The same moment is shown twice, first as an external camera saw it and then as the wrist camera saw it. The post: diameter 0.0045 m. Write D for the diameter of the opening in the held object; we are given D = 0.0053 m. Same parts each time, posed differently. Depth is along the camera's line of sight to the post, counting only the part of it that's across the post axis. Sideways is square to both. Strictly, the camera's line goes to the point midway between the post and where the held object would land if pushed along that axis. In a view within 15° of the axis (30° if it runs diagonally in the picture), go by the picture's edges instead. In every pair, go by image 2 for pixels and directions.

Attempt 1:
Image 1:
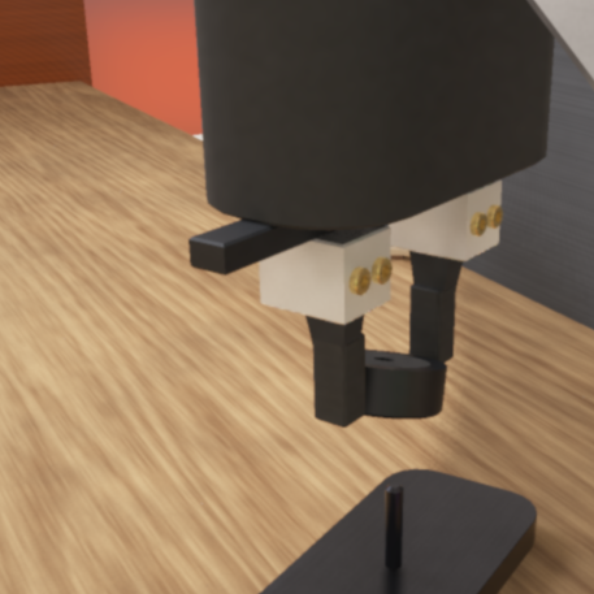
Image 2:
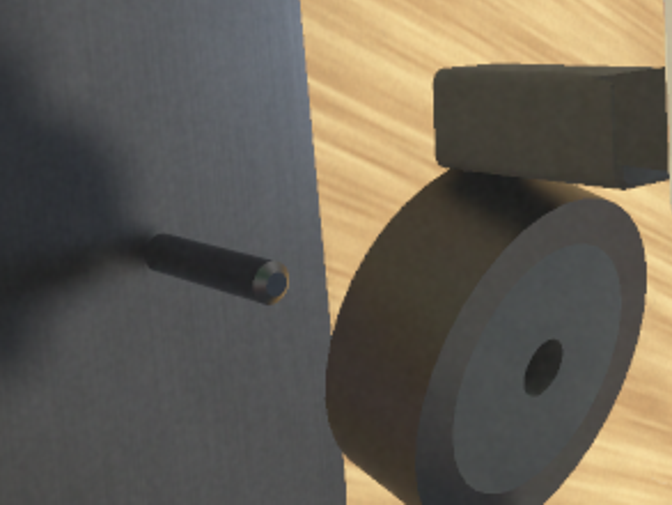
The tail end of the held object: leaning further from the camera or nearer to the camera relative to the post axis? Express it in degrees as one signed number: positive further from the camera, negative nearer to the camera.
+10
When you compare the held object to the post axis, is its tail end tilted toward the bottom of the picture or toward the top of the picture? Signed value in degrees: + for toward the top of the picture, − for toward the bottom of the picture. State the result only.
-13
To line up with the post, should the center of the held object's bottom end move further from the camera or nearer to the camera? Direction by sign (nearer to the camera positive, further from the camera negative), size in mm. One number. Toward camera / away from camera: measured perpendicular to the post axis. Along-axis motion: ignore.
+4.4
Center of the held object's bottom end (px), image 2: (447, 310)

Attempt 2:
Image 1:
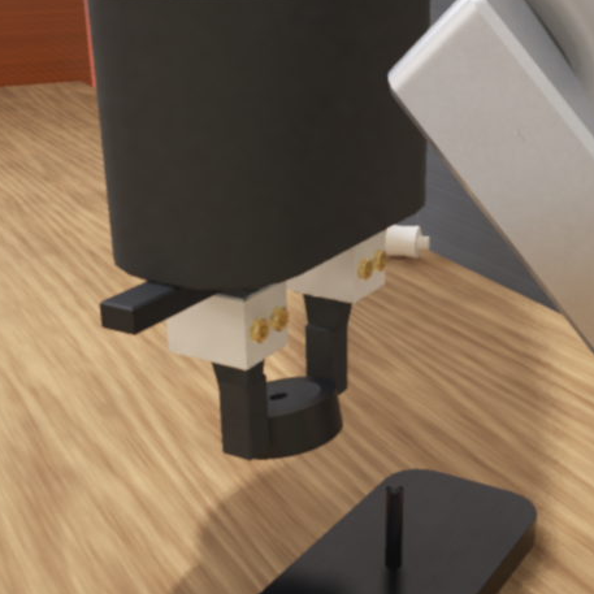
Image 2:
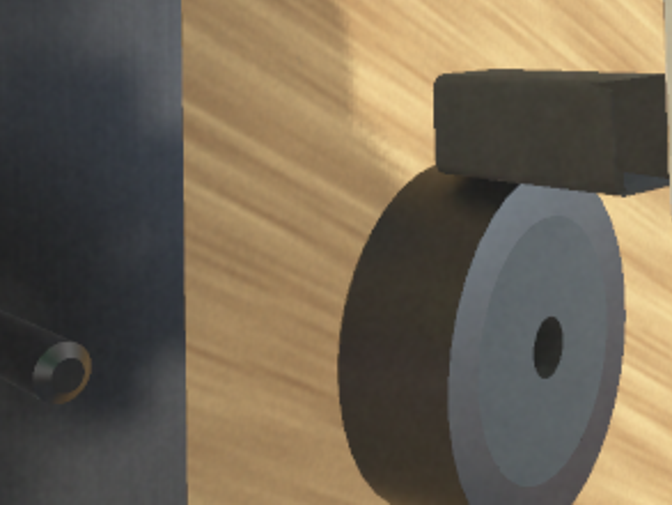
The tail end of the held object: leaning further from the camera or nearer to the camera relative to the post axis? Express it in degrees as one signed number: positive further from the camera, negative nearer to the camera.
+11
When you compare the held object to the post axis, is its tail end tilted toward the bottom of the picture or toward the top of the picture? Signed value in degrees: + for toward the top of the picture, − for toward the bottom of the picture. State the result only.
+5
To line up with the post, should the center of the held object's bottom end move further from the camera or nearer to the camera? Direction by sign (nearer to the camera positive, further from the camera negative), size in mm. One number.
+32.0
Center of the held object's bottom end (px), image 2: (439, 327)
